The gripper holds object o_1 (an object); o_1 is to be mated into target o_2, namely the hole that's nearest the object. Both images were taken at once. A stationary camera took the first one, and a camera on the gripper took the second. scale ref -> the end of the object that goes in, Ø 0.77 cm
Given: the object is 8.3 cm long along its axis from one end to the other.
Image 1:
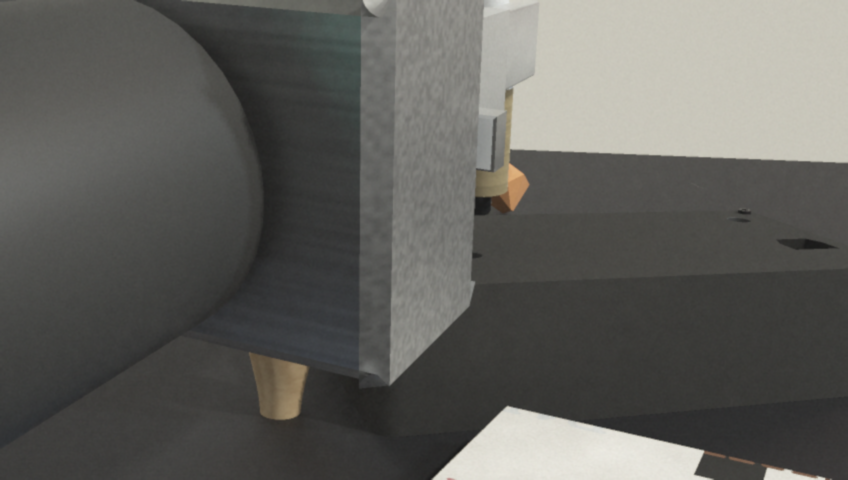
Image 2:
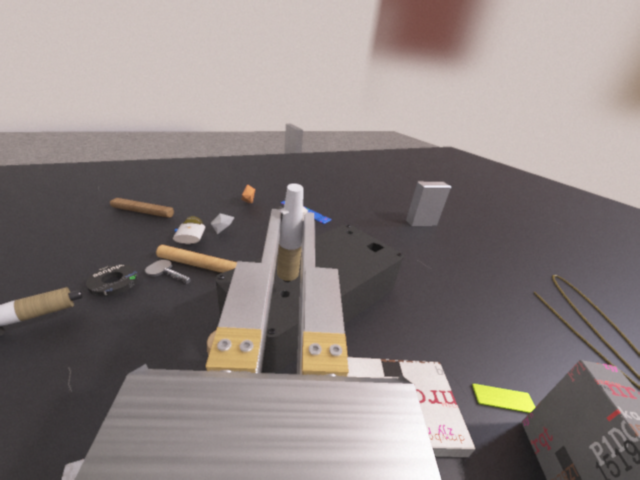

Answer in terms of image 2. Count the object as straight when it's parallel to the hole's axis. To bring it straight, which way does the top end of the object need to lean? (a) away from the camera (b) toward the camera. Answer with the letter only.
a
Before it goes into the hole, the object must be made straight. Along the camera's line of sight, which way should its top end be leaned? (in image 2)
Away from the camera
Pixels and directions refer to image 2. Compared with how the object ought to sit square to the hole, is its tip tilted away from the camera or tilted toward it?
Away from the camera
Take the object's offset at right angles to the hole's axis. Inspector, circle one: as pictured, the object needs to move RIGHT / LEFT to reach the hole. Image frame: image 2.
Left
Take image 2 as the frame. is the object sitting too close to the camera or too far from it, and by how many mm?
too far from the camera, 2.8 mm
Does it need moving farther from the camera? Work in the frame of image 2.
No.
